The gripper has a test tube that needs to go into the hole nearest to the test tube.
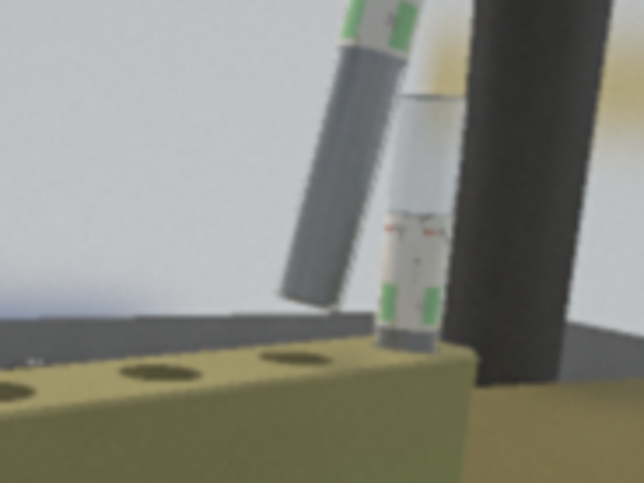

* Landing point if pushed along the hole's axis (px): (303, 357)
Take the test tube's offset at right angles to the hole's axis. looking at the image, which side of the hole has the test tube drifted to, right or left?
right
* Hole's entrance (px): (296, 358)
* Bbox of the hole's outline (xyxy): [257, 351, 334, 366]
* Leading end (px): (307, 303)
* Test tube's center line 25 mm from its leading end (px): (334, 199)
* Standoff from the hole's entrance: 13.4 mm
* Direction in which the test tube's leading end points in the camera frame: [-0.24, 0.95, 0.22]
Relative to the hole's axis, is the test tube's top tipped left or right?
Right
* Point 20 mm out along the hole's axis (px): (302, 275)
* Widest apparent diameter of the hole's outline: 77 px
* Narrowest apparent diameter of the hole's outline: 14 px
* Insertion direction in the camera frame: [-0.06, 0.96, 0.26]
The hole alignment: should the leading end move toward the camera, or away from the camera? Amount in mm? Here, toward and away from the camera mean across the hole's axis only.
Hard to tell from this view: probably between 18.0 mm toward and 2.0 mm away. A closer look or another angle would help.
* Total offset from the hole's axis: 2.2 mm
